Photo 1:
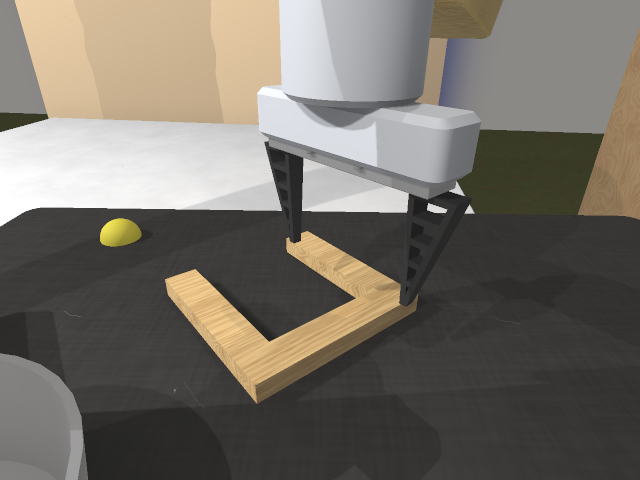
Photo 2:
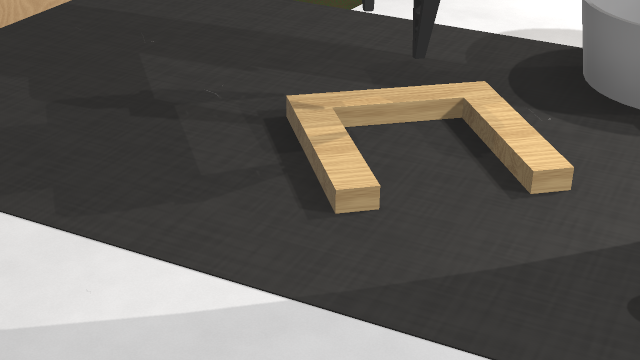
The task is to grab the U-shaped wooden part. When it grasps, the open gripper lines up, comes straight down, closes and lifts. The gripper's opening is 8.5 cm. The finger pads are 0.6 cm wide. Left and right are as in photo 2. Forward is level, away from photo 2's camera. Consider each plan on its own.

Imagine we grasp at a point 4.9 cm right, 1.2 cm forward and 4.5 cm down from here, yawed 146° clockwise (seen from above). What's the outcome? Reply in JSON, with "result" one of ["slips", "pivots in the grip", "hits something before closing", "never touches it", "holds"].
{"result": "slips"}

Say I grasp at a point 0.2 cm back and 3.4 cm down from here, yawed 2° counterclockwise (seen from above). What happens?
The fingers miss it, and close on air.

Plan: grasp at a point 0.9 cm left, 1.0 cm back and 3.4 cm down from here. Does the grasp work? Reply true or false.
false

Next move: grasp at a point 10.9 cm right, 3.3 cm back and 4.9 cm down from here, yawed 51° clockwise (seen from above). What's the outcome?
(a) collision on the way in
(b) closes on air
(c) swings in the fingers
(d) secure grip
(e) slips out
a

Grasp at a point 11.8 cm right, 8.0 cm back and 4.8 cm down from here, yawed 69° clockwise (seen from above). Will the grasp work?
No.

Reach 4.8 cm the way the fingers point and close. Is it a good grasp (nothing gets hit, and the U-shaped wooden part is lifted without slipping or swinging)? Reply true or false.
true

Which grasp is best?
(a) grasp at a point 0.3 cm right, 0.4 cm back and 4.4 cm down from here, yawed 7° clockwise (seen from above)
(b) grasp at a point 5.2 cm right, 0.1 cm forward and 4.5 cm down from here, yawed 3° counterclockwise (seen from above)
(a)
